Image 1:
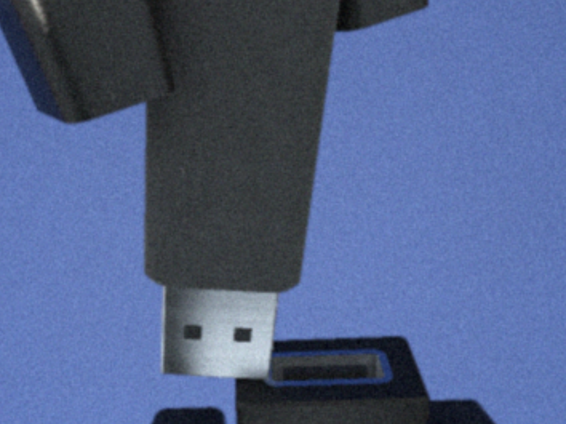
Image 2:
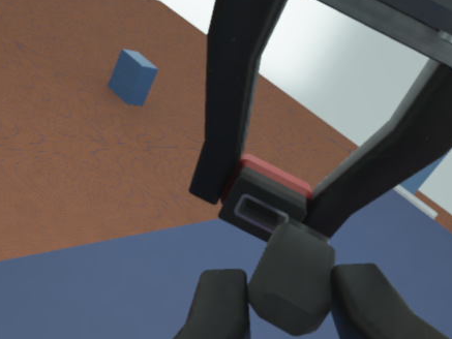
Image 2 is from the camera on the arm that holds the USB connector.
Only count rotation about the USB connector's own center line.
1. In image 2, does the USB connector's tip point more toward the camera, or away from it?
away
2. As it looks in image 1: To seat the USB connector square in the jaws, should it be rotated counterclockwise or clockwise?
counterclockwise
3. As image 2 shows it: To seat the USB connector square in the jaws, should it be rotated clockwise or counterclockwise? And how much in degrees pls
29° counterclockwise
